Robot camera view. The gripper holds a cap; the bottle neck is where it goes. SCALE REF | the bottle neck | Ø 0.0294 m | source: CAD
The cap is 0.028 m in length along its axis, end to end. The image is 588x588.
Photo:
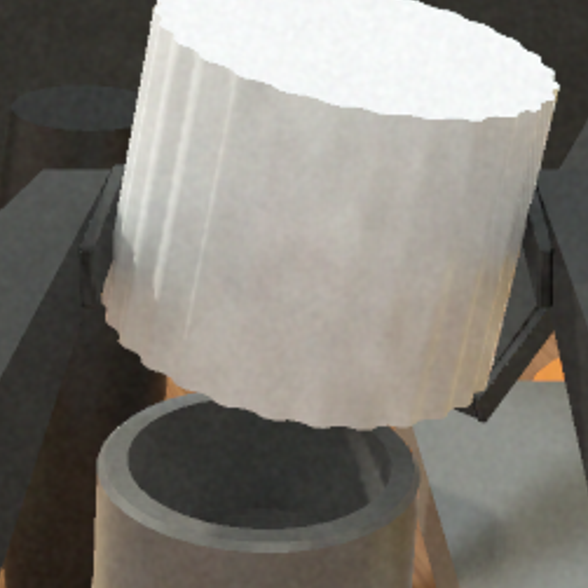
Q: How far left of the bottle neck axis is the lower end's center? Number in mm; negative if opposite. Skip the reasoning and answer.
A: -2.7
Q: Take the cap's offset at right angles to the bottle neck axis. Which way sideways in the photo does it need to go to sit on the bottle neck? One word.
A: left
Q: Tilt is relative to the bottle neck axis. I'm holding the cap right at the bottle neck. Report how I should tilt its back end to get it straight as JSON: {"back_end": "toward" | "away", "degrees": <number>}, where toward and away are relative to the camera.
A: {"back_end": "away", "degrees": 2}
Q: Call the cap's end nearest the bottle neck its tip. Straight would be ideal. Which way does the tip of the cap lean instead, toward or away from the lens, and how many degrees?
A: Away from the lens, 2°
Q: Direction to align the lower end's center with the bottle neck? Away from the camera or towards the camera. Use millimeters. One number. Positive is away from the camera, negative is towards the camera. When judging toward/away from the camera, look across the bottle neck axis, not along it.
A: -4.1
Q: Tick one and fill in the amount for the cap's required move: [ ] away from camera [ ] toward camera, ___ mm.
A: Toward camera, 4.1 mm
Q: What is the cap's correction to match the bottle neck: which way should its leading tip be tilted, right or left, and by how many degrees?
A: Right, 8 degrees
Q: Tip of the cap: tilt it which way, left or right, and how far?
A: 8° to the right
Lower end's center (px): (298, 324)
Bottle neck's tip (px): (260, 458)
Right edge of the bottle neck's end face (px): (414, 466)
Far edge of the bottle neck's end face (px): (265, 388)
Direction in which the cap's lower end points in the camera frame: [-0.20, 0.95, 0.23]
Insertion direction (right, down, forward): [-0.06, 0.98, 0.21]
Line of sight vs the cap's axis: 64°
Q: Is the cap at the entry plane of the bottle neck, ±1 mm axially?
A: No
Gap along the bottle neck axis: 11.4 mm
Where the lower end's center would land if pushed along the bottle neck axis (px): (291, 438)
